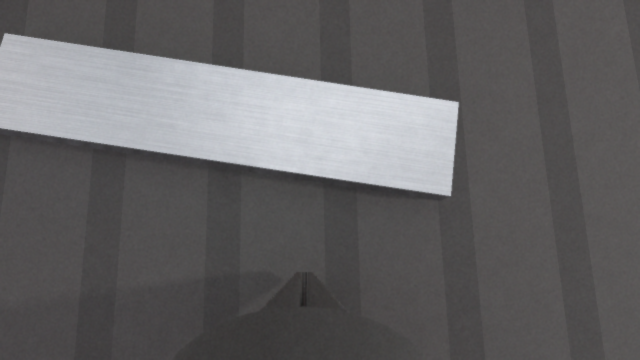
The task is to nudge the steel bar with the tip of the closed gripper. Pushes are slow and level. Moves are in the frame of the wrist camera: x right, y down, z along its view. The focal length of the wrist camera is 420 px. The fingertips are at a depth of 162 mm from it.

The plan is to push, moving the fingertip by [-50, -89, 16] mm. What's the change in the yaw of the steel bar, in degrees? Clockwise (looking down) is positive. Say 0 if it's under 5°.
0
